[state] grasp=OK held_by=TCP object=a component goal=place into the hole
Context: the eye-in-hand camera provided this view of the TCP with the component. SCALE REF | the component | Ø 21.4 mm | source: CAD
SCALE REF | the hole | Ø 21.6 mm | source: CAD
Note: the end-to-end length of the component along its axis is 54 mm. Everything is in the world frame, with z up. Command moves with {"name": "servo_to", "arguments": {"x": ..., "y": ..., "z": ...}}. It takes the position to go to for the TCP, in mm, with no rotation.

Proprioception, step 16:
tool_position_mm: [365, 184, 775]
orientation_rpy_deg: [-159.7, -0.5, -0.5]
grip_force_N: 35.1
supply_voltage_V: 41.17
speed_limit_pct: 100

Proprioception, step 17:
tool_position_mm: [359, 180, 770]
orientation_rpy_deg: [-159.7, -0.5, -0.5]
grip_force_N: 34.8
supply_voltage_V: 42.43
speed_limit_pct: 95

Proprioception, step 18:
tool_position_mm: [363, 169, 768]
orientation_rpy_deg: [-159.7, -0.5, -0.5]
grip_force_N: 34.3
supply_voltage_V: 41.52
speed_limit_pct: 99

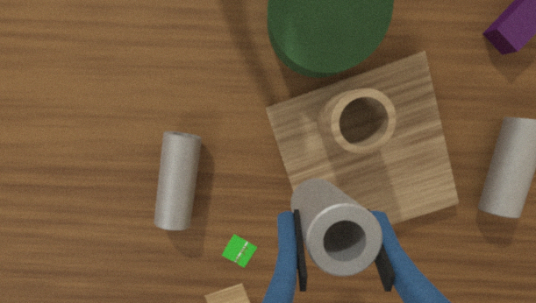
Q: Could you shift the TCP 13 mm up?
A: {"name": "servo_to", "arguments": {"x": 363, "y": 169, "z": 781}}

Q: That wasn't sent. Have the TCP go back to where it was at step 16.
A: {"name": "servo_to", "arguments": {"x": 365, "y": 184, "z": 775}}
